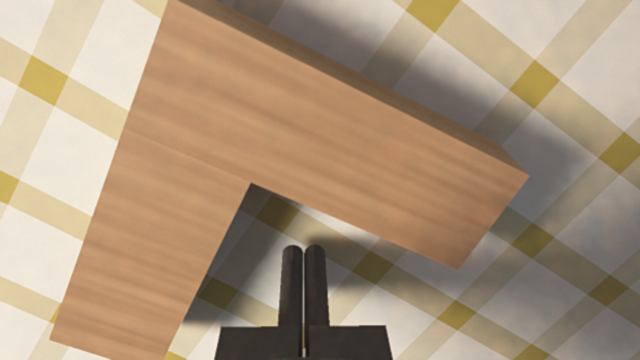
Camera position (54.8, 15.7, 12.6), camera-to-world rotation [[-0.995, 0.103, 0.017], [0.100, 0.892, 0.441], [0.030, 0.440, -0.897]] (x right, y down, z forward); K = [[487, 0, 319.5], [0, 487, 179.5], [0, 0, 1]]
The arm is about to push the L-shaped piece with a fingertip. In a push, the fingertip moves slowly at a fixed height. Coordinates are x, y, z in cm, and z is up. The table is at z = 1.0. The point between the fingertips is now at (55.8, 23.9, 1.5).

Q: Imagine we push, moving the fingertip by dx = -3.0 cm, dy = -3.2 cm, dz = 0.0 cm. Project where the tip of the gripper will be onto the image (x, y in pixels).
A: (407, 157)

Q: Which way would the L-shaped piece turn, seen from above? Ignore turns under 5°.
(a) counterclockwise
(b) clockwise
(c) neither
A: a

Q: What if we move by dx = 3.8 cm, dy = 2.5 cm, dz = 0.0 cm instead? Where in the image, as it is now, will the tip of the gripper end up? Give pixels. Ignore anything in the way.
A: (189, 351)

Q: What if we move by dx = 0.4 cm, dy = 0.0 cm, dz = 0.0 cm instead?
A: (288, 273)
